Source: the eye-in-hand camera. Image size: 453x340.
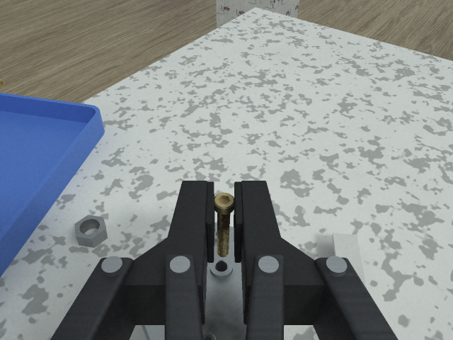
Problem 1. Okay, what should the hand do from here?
Swing the grasped part's tail end 4° further from the camera, pivoting on its tip. Then push it straight in.
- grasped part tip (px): (222, 252)
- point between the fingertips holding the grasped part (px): (224, 201)
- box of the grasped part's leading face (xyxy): [217, 247, 228, 257]
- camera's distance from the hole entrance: 14.4 cm
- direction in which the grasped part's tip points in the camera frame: [-0.02, 0.69, 0.72]
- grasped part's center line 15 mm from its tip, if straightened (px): (223, 224)
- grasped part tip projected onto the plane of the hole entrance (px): (222, 265)
